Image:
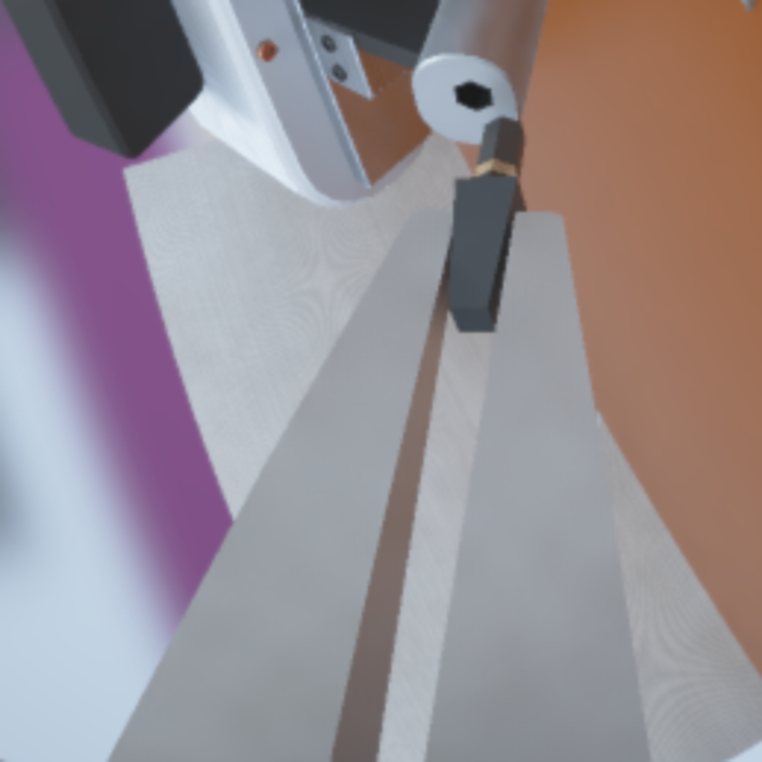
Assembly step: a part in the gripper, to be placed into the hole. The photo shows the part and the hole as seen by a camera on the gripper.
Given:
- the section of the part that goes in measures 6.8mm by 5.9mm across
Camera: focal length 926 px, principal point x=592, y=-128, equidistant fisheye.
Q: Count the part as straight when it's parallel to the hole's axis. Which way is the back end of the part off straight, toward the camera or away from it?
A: Toward the camera, by 4°.
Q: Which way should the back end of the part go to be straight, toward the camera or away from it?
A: Away from the camera, by 4°.
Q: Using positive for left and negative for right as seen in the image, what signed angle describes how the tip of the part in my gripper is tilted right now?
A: 2°
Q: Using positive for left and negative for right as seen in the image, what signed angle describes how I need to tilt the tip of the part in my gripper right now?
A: -2°
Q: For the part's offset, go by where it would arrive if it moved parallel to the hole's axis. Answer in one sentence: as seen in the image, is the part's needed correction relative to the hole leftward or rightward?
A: Its needed correction is leftward.
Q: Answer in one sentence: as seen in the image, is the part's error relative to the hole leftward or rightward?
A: Its error is rightward.
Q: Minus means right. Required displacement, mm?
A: 6.3 mm
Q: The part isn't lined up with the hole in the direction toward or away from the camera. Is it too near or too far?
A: Too far
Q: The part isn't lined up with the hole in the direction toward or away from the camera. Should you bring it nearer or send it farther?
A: Nearer
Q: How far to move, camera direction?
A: 1.5 mm toward the camera.
